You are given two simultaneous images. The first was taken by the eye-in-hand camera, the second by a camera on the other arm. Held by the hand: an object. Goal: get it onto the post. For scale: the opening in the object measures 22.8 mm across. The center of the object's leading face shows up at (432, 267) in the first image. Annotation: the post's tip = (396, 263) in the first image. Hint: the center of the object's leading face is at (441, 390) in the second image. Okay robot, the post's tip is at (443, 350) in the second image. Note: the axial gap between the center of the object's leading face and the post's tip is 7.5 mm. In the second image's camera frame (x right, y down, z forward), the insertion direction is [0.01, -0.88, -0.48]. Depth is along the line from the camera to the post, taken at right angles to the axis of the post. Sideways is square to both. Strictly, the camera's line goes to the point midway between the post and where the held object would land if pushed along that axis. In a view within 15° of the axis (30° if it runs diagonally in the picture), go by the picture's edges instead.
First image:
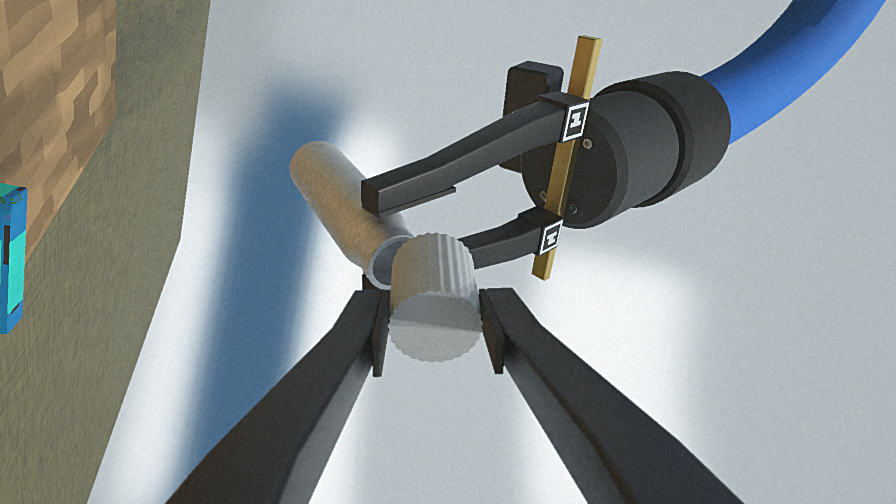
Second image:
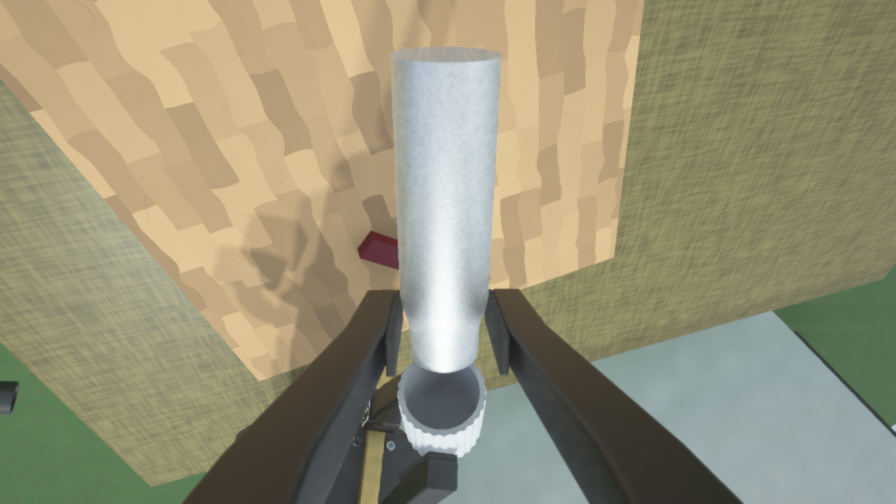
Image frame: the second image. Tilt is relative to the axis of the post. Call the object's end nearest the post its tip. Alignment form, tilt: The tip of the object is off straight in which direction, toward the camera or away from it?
The tip is off straight by 26° toward the camera.
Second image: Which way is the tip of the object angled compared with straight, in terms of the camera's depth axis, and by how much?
Toward the camera, 26°
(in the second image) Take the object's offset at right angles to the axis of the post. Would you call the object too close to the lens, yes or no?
Yes
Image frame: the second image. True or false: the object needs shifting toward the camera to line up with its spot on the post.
False
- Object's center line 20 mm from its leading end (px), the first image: (434, 305)
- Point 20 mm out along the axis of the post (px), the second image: (443, 398)
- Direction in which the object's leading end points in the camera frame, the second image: [0.00, -0.57, -0.82]
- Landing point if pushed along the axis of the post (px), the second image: (441, 371)
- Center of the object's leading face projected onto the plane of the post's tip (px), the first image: (422, 255)
